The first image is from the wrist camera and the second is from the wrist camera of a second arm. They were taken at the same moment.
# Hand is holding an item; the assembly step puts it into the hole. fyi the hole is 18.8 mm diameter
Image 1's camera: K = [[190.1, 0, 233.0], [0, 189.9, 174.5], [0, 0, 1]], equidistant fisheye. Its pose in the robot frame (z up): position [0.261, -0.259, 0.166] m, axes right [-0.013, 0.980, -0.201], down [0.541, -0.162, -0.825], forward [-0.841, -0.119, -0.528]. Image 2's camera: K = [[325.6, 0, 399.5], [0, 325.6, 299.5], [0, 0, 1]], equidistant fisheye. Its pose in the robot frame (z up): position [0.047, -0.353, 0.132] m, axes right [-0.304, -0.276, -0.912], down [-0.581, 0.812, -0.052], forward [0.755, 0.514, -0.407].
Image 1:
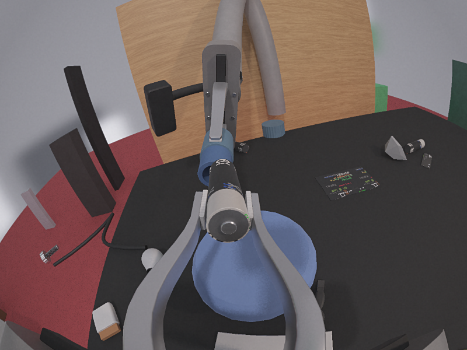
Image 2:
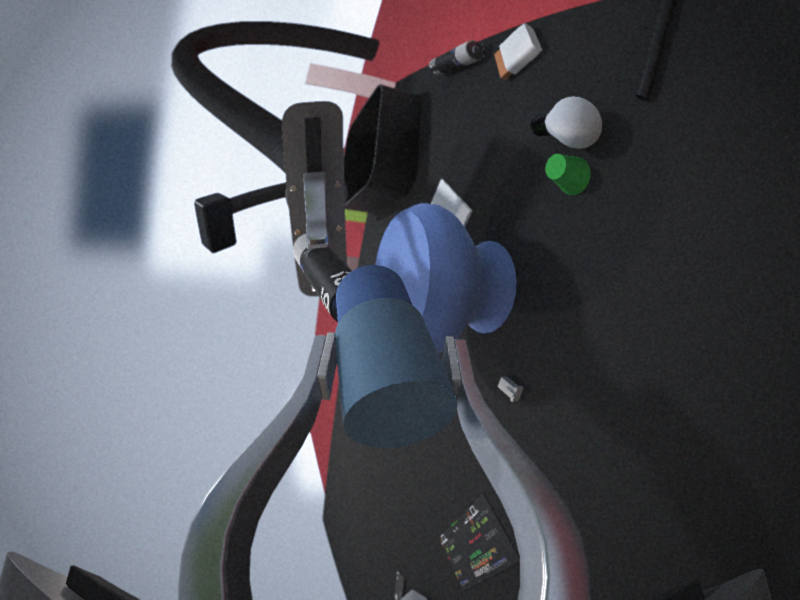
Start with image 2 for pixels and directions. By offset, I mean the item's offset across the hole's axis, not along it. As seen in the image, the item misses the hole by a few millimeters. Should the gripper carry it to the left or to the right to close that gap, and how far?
To the right, 7.7 mm
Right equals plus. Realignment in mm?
7.7 mm
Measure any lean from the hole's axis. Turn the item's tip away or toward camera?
away
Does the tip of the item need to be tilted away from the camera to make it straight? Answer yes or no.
yes
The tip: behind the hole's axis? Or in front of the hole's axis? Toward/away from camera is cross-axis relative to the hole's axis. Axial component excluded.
behind
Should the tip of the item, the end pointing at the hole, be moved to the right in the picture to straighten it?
No
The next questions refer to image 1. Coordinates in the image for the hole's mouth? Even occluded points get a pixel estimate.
(214, 175)
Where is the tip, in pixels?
(222, 170)
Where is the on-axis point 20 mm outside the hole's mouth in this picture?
(212, 194)
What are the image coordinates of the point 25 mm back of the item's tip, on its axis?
(224, 185)
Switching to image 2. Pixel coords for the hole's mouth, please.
(370, 295)
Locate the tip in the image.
(351, 304)
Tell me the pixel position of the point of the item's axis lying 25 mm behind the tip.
(331, 278)
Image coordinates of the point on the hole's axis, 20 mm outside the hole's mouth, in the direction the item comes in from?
(364, 268)
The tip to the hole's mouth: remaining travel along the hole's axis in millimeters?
3.4 mm
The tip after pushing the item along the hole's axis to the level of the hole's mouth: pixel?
(352, 309)
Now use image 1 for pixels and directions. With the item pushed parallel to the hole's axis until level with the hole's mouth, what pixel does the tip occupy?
(222, 168)
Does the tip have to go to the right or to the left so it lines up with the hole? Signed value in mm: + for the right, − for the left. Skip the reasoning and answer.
-5.5
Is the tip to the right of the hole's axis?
yes
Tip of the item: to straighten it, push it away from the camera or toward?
Toward
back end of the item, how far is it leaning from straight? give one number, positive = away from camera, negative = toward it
-17°
